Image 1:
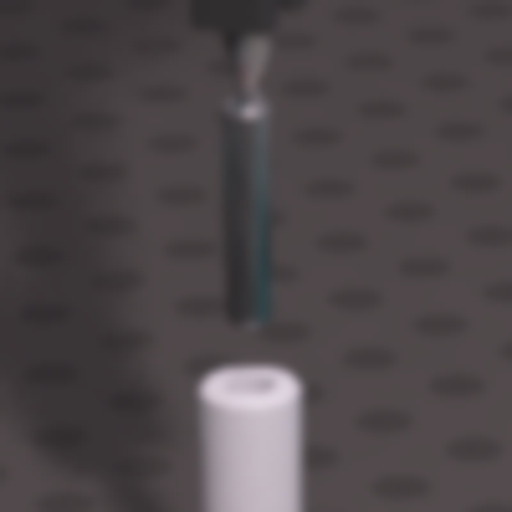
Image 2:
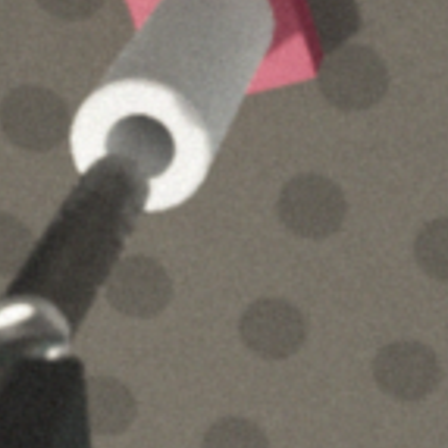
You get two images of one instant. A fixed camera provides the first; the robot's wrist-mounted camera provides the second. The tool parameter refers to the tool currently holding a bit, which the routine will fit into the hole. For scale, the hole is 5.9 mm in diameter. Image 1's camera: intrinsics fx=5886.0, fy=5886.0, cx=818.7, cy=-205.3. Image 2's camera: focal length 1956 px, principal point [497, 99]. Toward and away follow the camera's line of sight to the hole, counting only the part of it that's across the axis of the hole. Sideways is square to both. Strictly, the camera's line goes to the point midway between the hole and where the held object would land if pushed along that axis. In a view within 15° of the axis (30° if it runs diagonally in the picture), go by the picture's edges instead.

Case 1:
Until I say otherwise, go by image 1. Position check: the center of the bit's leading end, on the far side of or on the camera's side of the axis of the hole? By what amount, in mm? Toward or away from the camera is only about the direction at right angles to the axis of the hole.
0.0 mm
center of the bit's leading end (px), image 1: [248, 320]
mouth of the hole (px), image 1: [249, 385]
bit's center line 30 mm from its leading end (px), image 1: [246, 70]
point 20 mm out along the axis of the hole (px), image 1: [247, 220]
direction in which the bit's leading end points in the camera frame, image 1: [-0.02, 0.96, 0.29]
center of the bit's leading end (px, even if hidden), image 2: [117, 184]
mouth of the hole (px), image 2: [140, 147]
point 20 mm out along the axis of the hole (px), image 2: [79, 248]
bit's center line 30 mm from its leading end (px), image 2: [8, 365]
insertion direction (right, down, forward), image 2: [0.04, -0.33, 0.94]
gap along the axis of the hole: 7.9 mm
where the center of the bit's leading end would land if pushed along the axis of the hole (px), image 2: [140, 147]
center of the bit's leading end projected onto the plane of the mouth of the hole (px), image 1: [249, 385]
